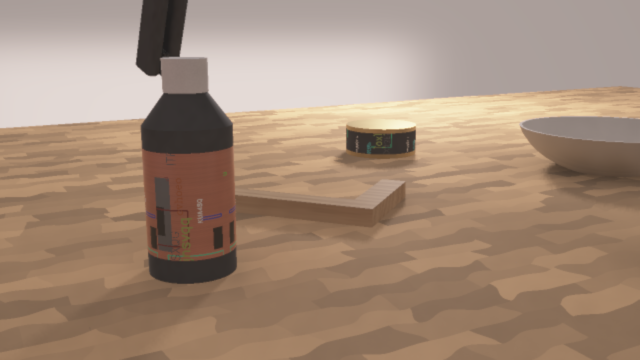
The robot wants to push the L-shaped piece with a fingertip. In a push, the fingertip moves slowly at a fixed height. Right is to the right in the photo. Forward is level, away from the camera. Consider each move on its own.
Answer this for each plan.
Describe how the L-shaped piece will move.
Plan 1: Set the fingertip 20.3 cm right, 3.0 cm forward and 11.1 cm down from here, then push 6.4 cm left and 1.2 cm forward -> It slides along with almost no turn.
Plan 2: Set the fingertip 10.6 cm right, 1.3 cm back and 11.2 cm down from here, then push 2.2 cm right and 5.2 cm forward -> It slides along with almost no turn.
